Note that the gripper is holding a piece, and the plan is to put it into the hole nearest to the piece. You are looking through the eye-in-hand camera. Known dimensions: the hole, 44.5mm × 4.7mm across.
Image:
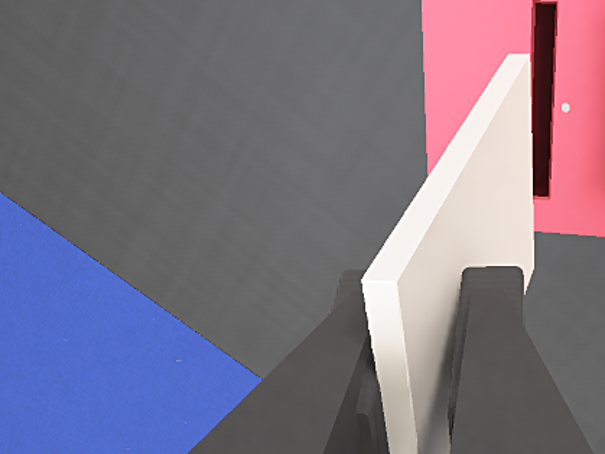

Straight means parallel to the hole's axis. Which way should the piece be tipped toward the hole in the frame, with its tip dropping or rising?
dropping
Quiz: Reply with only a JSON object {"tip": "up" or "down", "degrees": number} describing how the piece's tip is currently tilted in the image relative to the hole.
{"tip": "up", "degrees": 5.7}
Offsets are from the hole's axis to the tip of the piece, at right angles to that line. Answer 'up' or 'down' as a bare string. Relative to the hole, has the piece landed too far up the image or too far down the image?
down
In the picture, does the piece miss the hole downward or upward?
It misses downward in the picture.
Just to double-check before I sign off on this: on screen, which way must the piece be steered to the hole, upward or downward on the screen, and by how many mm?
Upward, 2.6 mm
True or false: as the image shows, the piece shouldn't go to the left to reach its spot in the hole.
False
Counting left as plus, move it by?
3.2 mm
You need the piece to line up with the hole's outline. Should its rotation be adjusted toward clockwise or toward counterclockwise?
It should be adjusted toward clockwise.
